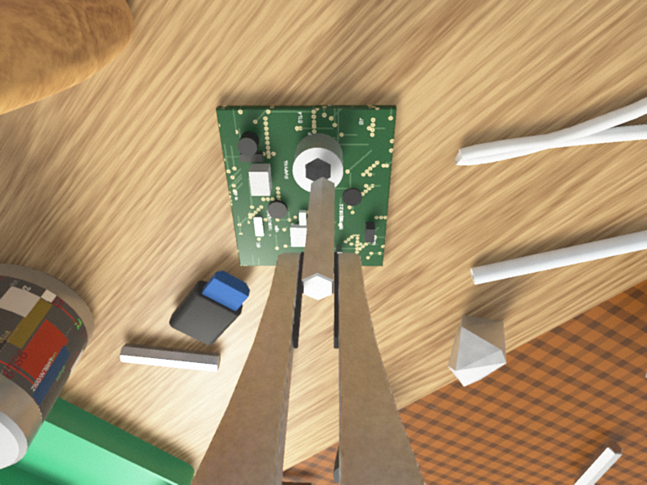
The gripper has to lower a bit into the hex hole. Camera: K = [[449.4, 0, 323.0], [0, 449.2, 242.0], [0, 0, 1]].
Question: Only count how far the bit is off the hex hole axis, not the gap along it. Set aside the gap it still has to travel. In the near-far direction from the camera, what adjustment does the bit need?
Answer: Move it nearer the camera.
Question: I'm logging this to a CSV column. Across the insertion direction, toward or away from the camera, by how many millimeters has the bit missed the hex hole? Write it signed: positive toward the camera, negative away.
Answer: -3.7
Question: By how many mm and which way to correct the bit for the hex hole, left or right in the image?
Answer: 1.9 mm left
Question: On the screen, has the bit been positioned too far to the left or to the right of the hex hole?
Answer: It has been positioned too far to the right.
